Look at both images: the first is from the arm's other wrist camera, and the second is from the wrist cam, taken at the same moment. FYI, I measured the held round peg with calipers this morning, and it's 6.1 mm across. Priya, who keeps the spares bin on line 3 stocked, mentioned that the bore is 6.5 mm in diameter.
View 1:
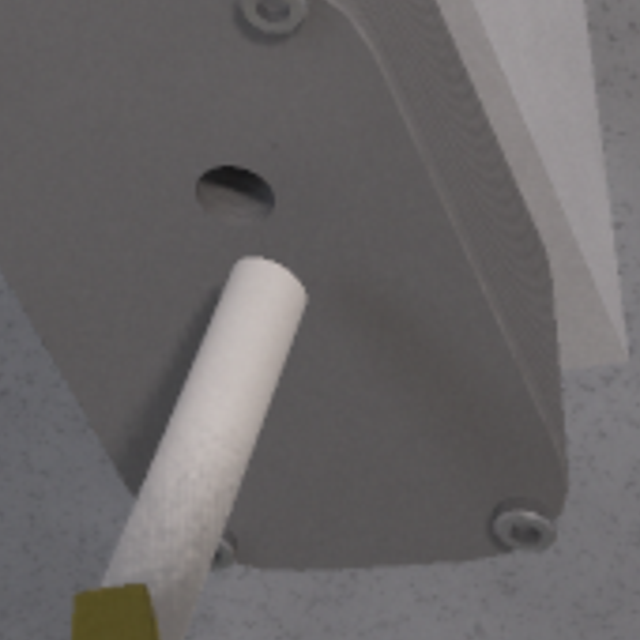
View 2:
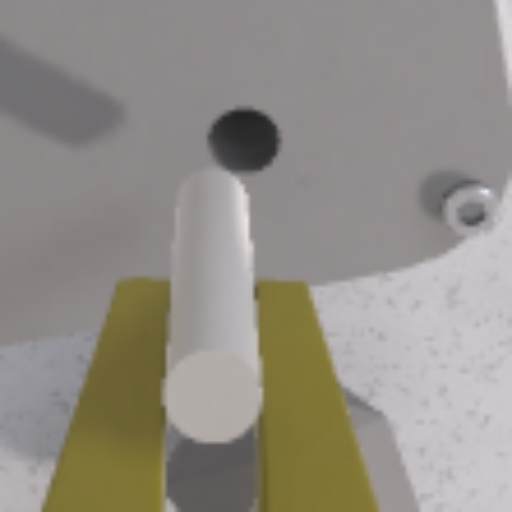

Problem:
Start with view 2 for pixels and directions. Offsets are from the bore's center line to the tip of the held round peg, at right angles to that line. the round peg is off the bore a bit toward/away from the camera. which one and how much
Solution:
away, 2.6 mm

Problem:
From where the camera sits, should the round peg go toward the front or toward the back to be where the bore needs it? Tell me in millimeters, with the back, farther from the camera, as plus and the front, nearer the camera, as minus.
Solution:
-2.6 mm

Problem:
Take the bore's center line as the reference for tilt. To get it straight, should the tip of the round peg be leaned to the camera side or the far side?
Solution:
Lean it 14° to the camera side.

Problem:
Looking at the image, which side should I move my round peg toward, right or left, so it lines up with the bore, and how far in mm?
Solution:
Right, 3.2 mm
